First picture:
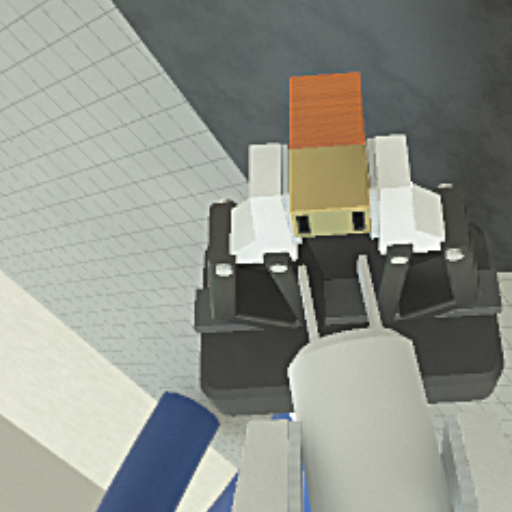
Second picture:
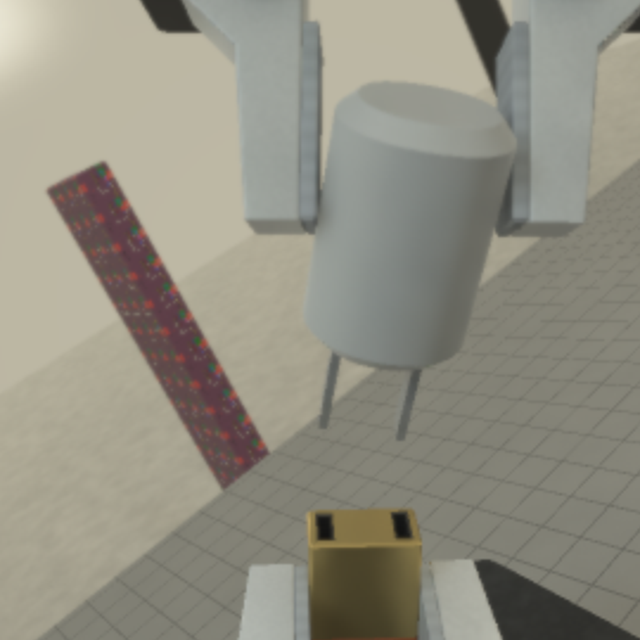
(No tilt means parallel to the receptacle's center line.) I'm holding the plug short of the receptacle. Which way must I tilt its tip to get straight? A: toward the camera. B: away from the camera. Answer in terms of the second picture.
A
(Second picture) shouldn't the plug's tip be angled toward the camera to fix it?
yes
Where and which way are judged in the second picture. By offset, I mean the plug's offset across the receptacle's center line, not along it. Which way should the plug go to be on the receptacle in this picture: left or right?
right
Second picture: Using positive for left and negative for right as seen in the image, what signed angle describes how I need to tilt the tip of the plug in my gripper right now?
-9°
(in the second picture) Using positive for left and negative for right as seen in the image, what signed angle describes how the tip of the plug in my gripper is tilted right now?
9°
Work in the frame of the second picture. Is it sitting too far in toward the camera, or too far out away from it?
Too far out away from it
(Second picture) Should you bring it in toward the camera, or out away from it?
In toward the camera
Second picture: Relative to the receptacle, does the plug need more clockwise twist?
No.
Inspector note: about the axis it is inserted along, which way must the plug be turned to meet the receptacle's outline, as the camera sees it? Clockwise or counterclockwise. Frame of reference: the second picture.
counterclockwise
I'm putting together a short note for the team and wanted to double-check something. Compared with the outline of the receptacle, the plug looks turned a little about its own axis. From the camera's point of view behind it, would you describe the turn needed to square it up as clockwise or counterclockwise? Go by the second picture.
Counterclockwise
